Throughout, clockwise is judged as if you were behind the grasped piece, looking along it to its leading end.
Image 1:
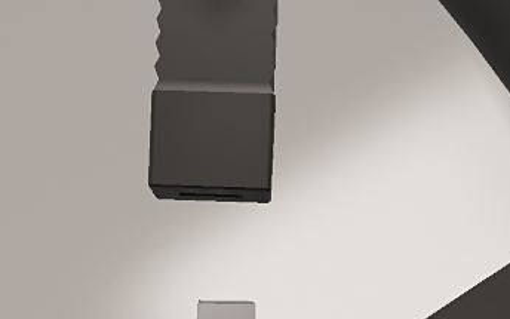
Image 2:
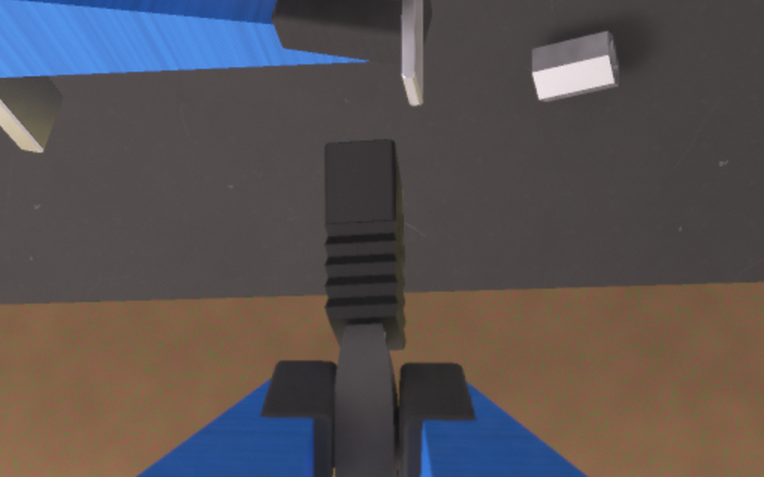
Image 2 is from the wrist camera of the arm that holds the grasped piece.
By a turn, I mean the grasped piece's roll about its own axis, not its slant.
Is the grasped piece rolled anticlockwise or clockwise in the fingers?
Anticlockwise
